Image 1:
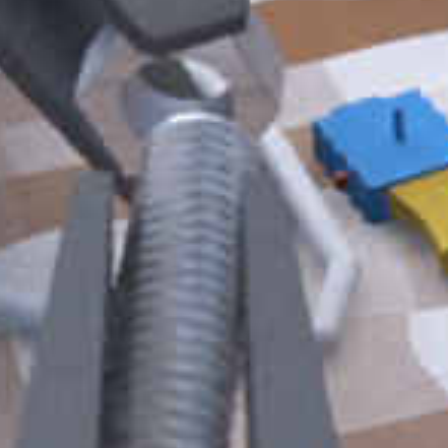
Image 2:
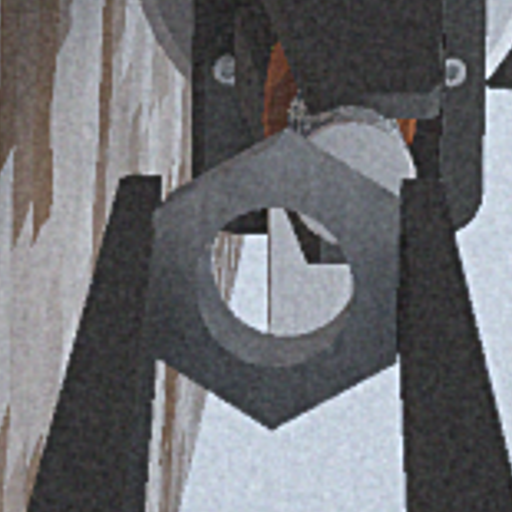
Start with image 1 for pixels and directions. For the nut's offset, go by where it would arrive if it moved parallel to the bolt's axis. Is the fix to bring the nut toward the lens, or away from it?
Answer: Toward the lens, 6.5 mm.
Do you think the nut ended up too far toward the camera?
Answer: No
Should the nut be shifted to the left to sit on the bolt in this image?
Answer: No
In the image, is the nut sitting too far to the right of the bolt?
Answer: No
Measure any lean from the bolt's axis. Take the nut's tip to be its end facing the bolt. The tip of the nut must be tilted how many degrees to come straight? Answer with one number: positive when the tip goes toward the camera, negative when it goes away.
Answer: -5°
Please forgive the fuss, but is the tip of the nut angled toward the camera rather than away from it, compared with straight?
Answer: Yes
